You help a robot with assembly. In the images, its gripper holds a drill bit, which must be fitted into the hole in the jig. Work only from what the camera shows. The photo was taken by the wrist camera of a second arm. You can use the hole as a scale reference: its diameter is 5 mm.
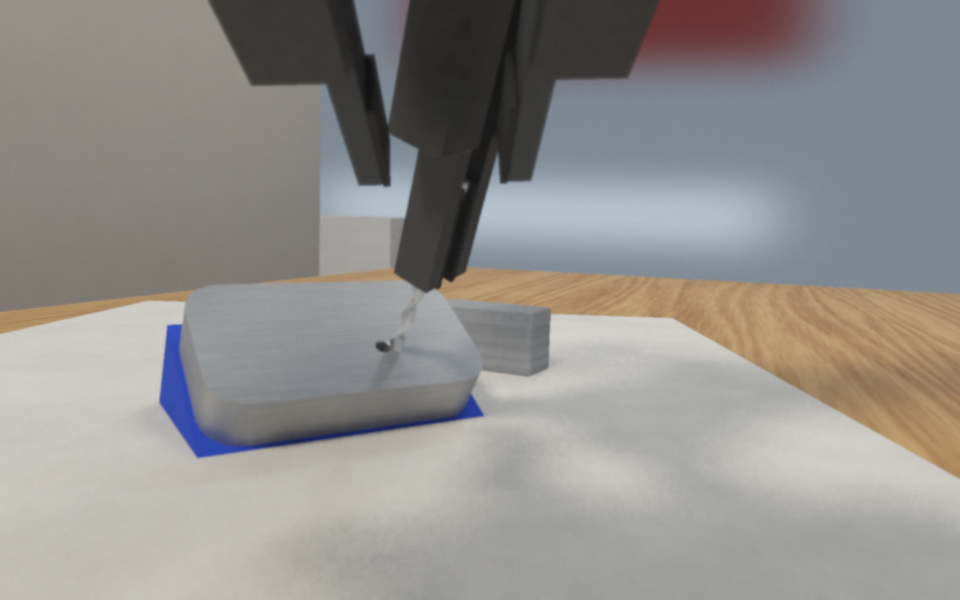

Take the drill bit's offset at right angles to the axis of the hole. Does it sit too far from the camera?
Yes.
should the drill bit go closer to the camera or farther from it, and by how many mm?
closer to the camera, 1.0 mm
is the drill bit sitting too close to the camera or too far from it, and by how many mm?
too far from the camera, 1.0 mm
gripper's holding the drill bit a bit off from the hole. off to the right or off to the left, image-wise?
to the right
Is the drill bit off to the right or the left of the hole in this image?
The right
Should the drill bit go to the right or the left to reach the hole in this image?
The left
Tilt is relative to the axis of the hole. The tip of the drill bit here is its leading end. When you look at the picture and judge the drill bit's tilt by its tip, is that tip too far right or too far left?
The tip is too far left.
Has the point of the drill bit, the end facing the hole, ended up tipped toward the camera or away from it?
Away from it
